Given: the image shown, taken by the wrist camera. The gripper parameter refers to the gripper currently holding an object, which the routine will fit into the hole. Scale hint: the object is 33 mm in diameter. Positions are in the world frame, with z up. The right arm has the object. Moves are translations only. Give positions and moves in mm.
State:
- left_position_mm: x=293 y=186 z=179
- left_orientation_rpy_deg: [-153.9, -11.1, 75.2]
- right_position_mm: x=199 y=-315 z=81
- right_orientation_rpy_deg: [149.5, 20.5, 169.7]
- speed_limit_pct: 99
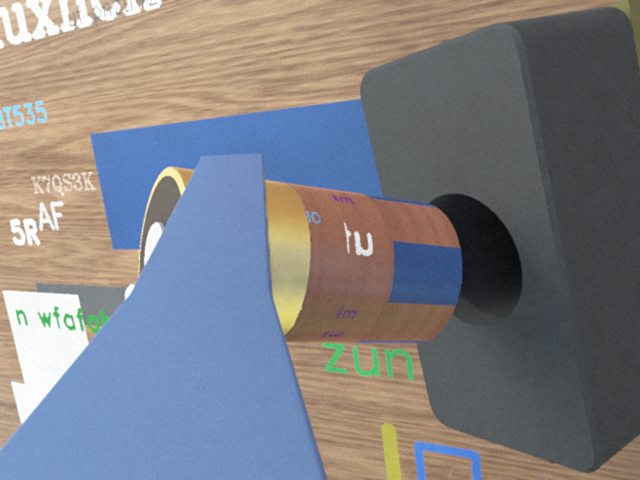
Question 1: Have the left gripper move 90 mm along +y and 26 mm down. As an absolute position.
x=293 y=276 z=153
